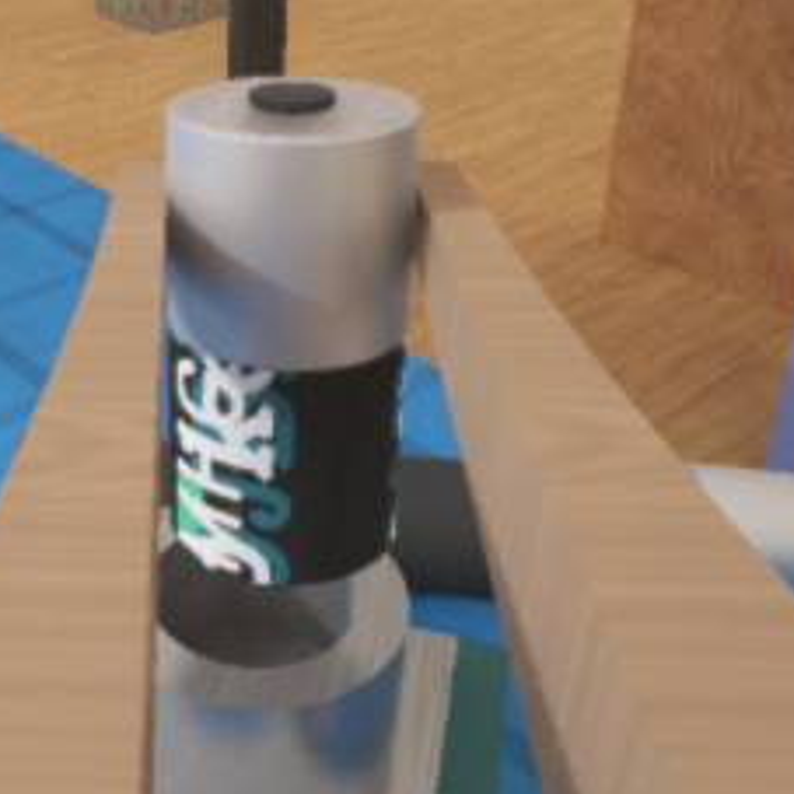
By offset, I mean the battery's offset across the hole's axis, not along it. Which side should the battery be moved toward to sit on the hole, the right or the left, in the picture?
left
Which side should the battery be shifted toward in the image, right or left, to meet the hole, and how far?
Left, 3 mm
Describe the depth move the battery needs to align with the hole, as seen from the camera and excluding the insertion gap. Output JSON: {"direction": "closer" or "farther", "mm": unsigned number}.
{"direction": "farther", "mm": 4}
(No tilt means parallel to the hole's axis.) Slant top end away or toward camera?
toward
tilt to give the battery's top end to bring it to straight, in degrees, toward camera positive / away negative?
+5.2°
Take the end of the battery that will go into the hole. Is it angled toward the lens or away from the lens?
Toward the lens
